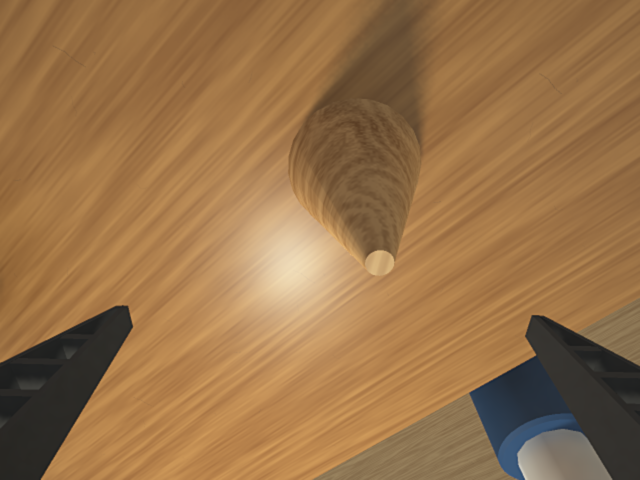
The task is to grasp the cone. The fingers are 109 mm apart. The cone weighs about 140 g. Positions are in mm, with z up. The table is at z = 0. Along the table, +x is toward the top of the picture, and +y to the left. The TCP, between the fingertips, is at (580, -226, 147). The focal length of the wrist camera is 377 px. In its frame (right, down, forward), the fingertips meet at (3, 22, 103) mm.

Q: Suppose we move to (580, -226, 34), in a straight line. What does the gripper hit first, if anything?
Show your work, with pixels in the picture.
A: Path of the gripper's tip: (329, 321) to (326, 190)
Height above the table: 147 mm to 34 mm
After 88 mm, the body of the gripper hits the cone at (389, 271).
Answer: The cone
